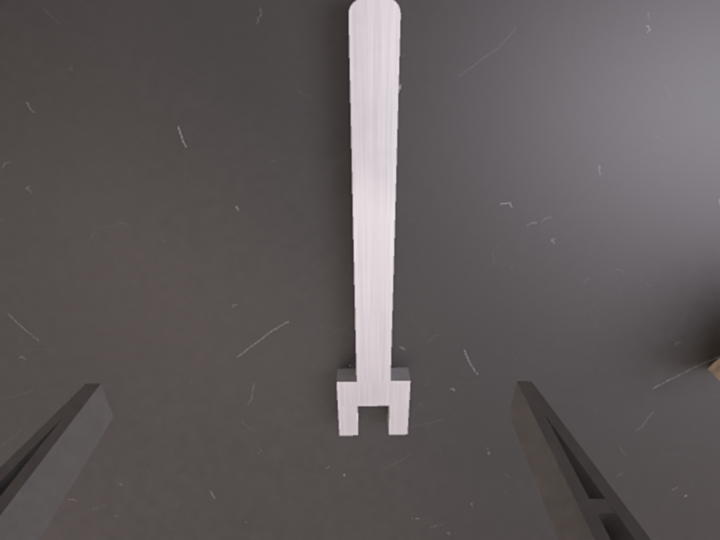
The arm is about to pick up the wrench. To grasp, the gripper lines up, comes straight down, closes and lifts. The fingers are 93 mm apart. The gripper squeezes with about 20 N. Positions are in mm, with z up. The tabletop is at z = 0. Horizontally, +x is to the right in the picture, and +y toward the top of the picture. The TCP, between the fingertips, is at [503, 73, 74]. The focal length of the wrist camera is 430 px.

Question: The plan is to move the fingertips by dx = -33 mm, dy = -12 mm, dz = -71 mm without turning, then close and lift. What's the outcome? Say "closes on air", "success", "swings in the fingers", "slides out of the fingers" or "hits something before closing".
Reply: hits something before closing

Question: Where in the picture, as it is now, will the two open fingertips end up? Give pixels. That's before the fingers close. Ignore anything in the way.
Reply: [123, 285] and [363, 285]

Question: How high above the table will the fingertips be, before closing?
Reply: 3 mm

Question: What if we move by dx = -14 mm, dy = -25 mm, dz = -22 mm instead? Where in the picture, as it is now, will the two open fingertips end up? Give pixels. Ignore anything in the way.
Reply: [120, 407] and [429, 405]

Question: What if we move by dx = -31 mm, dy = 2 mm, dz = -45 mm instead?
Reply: [78, 290] and [372, 289]

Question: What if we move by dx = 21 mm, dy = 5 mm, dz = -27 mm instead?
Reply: [226, 316] and [559, 315]

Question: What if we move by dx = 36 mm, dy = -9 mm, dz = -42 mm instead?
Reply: [291, 325] and [576, 324]

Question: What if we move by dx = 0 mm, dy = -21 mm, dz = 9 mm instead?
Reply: [113, 496] and [509, 492]

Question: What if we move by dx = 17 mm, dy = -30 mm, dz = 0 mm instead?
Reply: [203, 484] and [555, 481]

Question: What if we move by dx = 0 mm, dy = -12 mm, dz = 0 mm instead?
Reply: [121, 436] and [504, 434]
